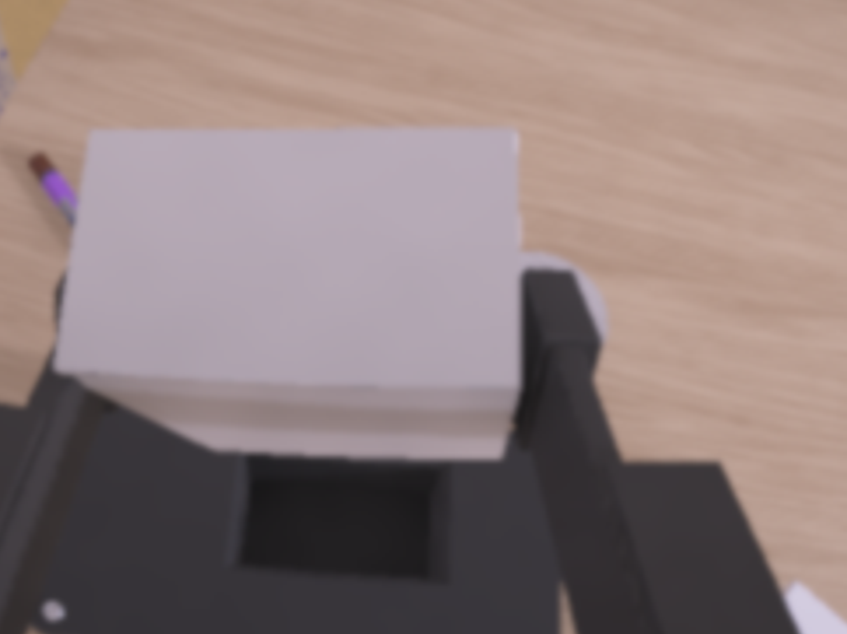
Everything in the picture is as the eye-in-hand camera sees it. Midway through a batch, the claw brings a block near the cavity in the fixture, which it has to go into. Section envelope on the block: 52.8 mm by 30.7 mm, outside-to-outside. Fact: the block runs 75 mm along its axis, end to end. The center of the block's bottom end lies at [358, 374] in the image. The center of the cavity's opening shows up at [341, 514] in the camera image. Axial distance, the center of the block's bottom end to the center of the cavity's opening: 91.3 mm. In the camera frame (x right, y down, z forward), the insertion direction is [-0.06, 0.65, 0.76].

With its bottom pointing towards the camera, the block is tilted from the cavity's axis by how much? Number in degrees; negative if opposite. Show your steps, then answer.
Bottom at [358, 374]
50 mm back along its center line: [318, 307]
If it were straight, that would be at [381, 234]
The difference has a component of 75.4 px nearer to the camera
At about 6.18 px/mm, that's 75.4 / 6.18 = 12.2 mm
Its back end leans asin(12.2 / 50) = 14° that way, so its bottom points further from the camera
So: -14
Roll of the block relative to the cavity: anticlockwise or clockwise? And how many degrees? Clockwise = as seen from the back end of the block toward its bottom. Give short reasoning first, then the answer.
Across its bottom, its midline runs from [219, 369] to [501, 376]
Matched to the cavity, that would run from [219, 368] to [501, 377]
So it's rolled about 0°
So: 0°
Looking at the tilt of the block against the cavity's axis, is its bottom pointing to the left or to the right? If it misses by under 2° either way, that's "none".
Right
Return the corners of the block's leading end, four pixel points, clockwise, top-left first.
[226, 292], [502, 296], [501, 458], [213, 449]
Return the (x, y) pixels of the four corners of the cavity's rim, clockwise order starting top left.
[246, 449], [444, 465], [441, 578], [232, 562]
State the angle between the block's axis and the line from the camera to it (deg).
13°
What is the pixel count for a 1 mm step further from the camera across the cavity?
3.5
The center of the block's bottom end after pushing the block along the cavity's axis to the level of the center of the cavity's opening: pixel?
[336, 508]
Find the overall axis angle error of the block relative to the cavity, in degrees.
16°
